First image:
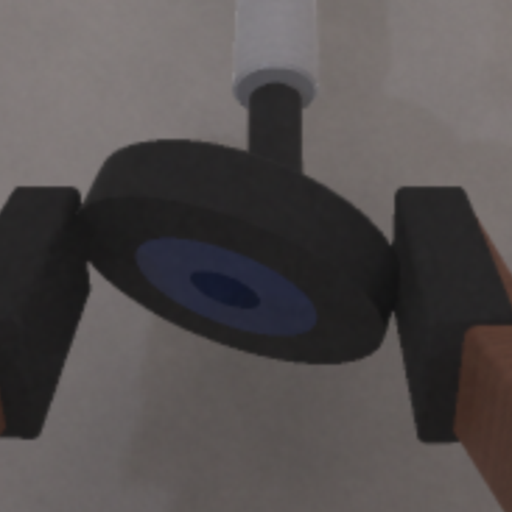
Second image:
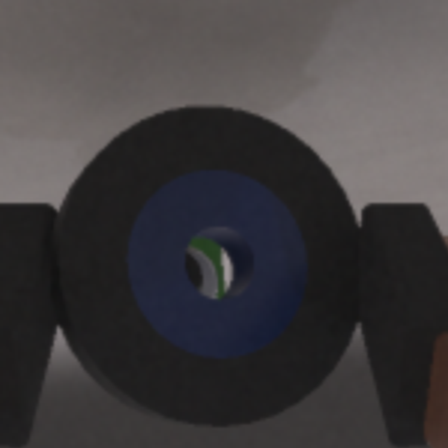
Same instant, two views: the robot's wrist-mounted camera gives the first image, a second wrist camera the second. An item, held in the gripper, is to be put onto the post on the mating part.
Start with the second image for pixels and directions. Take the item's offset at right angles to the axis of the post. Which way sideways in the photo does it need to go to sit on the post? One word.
left

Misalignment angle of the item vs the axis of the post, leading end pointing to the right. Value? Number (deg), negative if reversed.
-19

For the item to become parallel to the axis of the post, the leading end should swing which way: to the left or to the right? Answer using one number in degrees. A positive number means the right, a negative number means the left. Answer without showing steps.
+19

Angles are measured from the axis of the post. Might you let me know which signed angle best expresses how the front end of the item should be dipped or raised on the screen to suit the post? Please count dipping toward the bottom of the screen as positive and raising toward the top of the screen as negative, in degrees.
-3°

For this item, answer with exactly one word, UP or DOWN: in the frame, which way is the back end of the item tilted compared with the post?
UP
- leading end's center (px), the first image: x=248, y=233
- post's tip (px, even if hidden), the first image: x=274, y=189
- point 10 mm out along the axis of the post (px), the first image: x=274, y=251
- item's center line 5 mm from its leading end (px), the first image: x=235, y=264
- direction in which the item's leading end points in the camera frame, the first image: [0.32, -0.79, 0.53]
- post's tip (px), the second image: x=175, y=275
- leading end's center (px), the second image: x=198, y=271
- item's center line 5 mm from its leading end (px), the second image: x=210, y=266
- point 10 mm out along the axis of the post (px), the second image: x=172, y=270
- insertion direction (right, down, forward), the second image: [0.00, 0.17, 0.99]
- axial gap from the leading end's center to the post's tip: 7.0 mm
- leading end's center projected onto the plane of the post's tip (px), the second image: x=199, y=274
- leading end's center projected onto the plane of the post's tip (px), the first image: x=249, y=190

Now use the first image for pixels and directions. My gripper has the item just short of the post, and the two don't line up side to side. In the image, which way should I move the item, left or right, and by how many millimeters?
Right, 3.6 mm

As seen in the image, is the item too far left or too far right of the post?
Too far left
